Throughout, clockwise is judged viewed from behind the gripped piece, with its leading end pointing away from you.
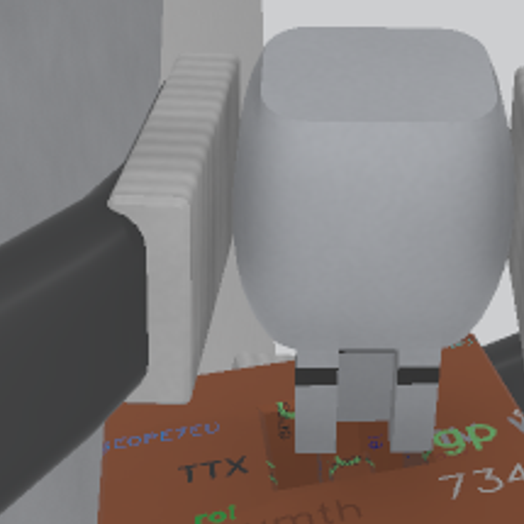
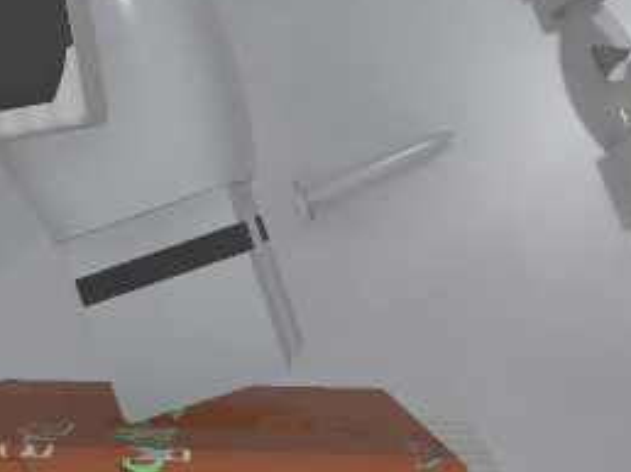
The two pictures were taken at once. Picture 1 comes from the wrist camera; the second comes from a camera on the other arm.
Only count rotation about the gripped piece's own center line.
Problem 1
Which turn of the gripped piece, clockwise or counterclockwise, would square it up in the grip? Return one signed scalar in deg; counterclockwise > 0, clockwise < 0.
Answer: -4
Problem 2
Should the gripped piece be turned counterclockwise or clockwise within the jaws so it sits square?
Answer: Clockwise
